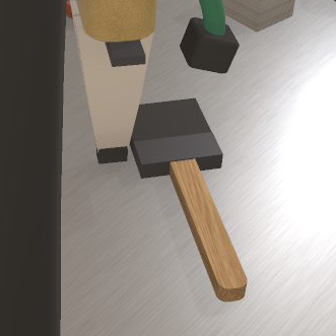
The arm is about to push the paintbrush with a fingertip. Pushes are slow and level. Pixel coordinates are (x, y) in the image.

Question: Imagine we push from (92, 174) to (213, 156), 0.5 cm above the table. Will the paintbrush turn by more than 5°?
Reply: Yes
